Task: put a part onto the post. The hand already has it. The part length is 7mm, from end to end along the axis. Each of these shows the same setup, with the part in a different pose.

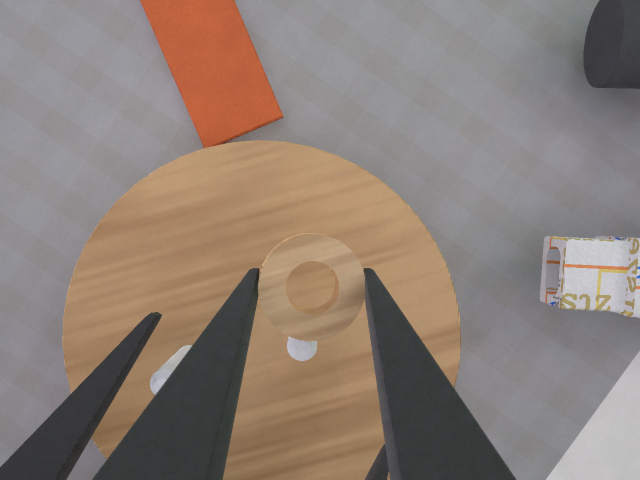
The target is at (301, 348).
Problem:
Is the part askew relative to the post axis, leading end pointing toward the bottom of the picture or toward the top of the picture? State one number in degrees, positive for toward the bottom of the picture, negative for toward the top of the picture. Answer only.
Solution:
0
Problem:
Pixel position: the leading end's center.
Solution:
(310, 283)
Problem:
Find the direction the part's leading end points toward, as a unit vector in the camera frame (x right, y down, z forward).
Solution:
[-0.11, -0.05, 0.99]
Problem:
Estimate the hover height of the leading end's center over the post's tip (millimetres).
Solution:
6.3

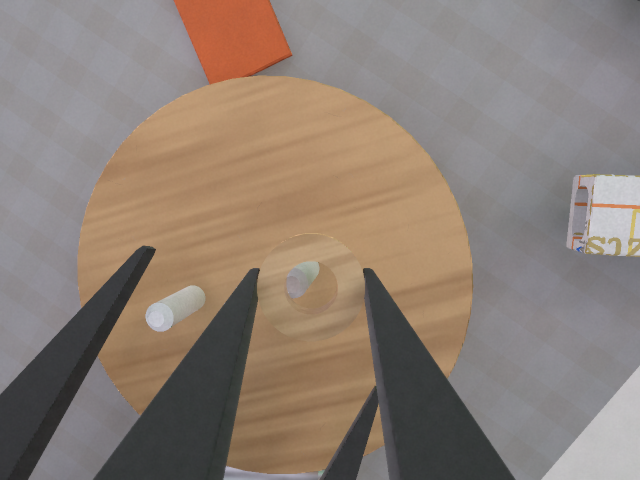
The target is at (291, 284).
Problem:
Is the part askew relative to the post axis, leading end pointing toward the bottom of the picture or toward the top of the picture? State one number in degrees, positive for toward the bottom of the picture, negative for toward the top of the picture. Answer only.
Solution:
+3
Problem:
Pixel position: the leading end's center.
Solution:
(311, 283)
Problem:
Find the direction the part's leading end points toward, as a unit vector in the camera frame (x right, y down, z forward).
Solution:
[0.00, -0.06, 1.00]
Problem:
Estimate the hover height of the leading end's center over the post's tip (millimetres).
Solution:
2.6

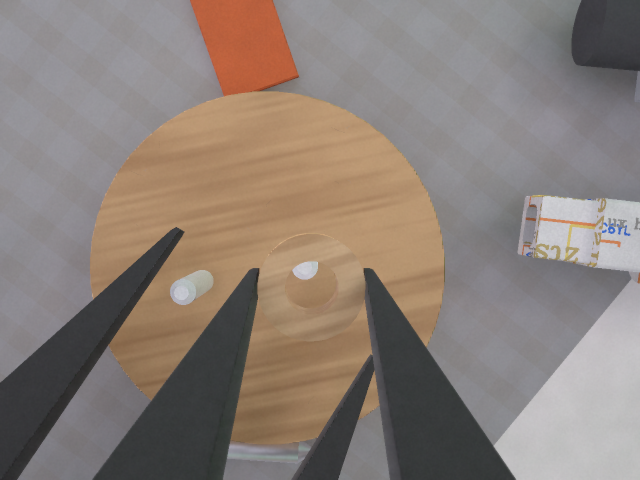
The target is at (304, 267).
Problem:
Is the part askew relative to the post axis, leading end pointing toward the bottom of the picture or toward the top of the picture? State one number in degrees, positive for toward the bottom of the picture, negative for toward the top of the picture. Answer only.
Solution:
0
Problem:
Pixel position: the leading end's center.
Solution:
(310, 283)
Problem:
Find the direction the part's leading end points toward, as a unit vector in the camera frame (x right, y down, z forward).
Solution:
[-0.06, -0.06, 1.00]
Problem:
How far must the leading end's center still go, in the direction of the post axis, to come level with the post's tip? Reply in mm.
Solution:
Hard to tell from nearly end-on: probably 19 to 34 mm. A look from the side would help.

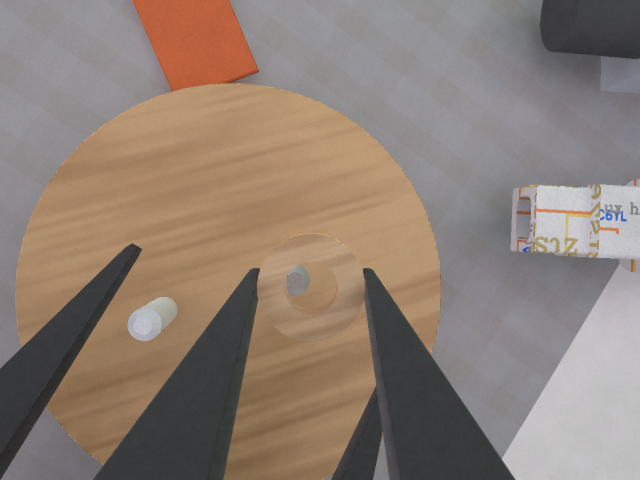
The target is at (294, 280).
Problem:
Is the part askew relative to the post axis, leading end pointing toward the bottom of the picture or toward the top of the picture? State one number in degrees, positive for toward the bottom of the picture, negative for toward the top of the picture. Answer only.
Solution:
-3
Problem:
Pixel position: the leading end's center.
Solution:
(311, 283)
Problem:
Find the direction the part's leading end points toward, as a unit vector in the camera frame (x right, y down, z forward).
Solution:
[0.00, -0.06, 1.00]
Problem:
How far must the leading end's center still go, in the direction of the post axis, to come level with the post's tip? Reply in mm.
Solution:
Hard to tell from nearly end-on: probably 0 to 10 mm. A look from the side would help.

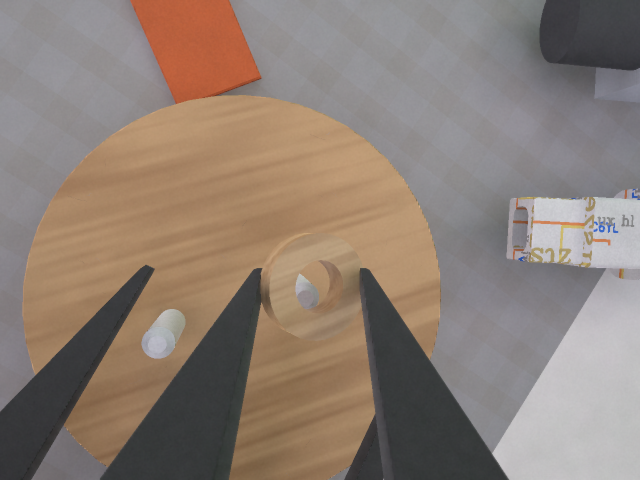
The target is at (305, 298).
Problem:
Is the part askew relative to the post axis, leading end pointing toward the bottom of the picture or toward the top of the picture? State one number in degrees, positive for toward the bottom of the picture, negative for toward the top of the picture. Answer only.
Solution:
+1
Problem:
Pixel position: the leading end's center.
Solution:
(307, 283)
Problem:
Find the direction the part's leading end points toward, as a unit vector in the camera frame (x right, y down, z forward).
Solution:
[-0.45, -0.02, 0.89]
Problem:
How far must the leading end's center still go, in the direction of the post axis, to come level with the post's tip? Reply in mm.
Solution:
Hard to tell from nearly end-on: probably 0 to 13 mm. A look from the side would help.

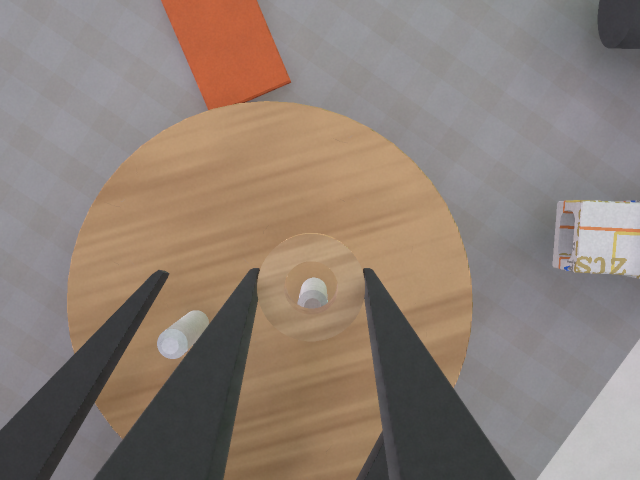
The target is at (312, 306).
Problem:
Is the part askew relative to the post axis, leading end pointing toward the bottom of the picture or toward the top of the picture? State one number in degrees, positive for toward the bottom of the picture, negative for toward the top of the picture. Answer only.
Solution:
0
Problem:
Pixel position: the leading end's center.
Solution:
(311, 283)
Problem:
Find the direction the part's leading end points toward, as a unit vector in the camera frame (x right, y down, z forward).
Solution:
[0.00, -0.06, 1.00]
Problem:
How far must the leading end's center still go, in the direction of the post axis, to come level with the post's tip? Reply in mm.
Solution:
Hard to tell from nearly end-on: probably 0 to 11 mm. A look from the side would help.

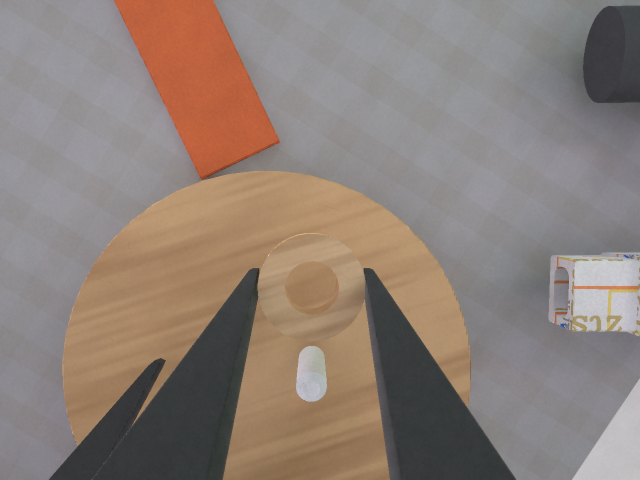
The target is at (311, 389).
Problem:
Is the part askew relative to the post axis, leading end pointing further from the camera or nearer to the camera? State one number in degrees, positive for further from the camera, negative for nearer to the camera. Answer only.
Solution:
0
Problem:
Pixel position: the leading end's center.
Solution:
(310, 283)
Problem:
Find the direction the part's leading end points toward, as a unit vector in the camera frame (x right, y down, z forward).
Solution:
[-0.07, -0.06, 1.00]
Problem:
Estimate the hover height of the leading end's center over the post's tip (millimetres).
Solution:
2.1

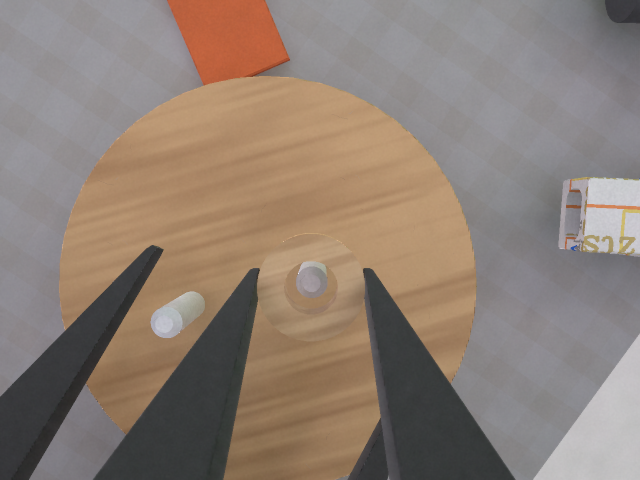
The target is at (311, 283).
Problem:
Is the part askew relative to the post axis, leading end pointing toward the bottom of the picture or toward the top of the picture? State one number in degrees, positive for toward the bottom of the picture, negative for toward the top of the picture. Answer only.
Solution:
0
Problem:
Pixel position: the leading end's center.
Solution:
(311, 283)
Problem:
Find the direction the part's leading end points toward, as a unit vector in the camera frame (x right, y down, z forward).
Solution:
[0.00, -0.06, 1.00]
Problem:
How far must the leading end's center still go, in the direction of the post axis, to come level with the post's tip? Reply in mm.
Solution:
Hard to tell from nearly end-on: probably 0 to 7 mm. A look from the side would help.
